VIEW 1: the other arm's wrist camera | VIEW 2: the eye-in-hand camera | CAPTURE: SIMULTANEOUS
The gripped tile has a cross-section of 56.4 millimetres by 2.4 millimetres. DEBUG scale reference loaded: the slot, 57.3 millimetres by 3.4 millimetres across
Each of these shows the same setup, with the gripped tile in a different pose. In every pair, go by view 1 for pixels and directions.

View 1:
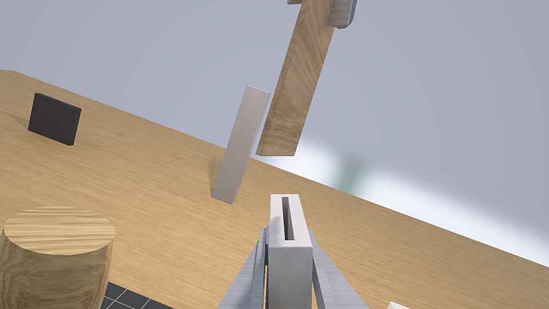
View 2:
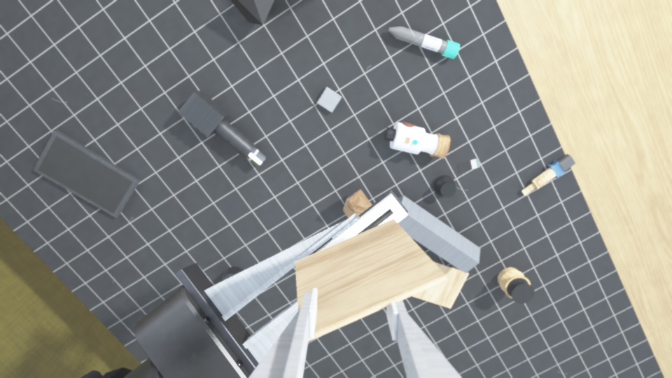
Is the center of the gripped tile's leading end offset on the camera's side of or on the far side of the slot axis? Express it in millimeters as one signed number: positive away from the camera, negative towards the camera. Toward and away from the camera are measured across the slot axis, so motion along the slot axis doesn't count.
0.2

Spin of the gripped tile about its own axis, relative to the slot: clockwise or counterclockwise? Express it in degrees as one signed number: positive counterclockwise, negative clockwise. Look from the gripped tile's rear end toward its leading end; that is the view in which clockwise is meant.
-16

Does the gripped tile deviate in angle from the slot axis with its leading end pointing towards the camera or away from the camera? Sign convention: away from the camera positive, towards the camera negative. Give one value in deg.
-4

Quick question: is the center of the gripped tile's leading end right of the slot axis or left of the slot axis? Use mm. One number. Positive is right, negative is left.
-3.8

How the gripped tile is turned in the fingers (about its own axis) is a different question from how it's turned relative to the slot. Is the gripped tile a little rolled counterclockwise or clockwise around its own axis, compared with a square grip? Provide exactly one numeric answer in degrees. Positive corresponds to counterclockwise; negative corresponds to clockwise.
23
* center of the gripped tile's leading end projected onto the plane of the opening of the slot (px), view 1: (278, 214)
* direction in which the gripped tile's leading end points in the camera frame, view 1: [-0.30, 0.95, 0.07]

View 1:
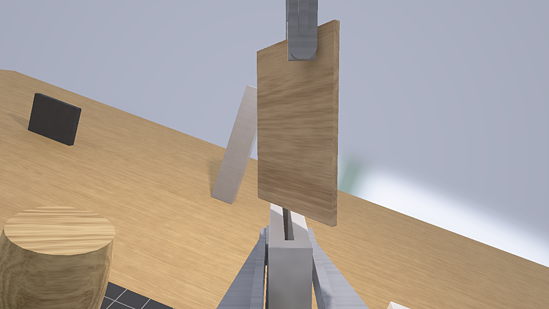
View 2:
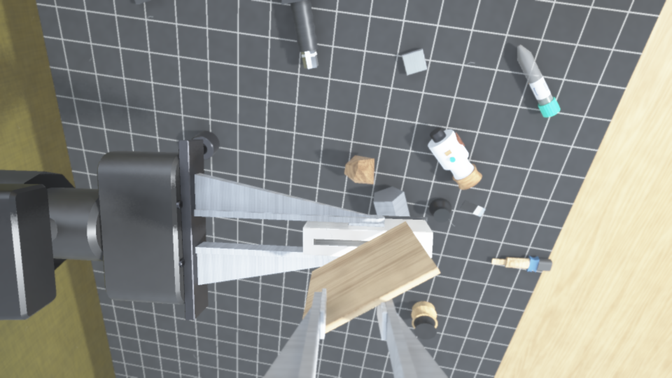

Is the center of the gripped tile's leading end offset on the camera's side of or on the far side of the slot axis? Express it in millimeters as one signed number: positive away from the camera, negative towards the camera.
-3.8

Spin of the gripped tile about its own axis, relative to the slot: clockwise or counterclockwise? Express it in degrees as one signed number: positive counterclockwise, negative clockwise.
31

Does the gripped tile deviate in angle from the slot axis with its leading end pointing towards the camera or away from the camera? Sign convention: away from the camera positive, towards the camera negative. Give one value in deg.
-3

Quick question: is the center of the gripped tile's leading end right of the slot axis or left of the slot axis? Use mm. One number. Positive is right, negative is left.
1.7

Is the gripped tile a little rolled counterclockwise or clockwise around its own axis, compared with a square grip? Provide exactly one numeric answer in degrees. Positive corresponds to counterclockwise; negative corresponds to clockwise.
31
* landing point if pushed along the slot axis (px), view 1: (290, 217)
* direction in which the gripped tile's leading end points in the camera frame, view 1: [0.00, 1.00, 0.09]
